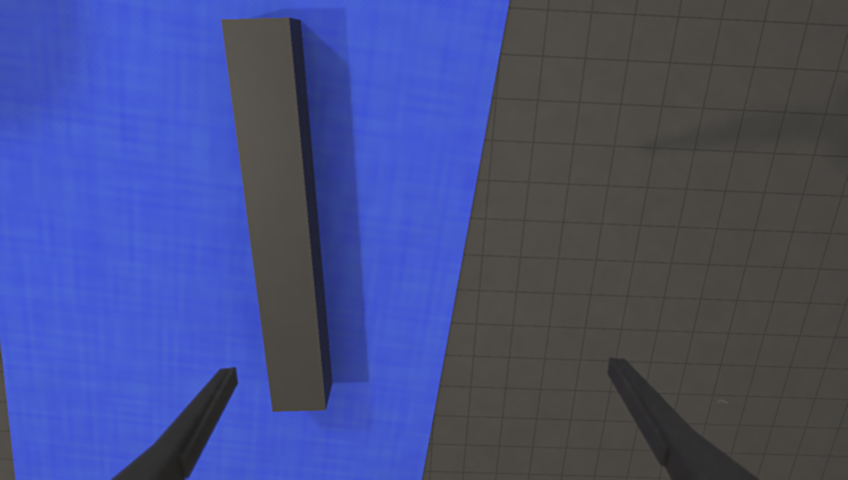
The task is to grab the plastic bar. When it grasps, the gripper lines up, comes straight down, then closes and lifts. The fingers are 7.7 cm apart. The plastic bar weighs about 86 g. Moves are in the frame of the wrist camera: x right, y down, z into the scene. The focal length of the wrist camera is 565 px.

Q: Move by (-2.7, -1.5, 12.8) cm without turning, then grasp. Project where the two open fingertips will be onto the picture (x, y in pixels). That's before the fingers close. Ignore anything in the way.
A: (273, 269) and (450, 265)

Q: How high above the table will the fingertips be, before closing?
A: 1.7 cm

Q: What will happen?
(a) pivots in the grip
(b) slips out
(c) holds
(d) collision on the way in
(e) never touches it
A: d

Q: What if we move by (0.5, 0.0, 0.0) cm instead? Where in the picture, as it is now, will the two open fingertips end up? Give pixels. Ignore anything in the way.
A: (260, 374) and (630, 365)

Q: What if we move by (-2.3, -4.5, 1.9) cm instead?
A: (168, 167) and (488, 160)

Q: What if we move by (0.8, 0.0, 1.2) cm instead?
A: (288, 362) and (625, 354)

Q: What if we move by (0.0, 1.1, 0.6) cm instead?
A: (246, 420) and (598, 411)

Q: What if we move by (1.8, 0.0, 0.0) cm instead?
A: (325, 372) and (695, 363)

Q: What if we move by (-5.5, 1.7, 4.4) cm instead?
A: (94, 398) and (365, 391)
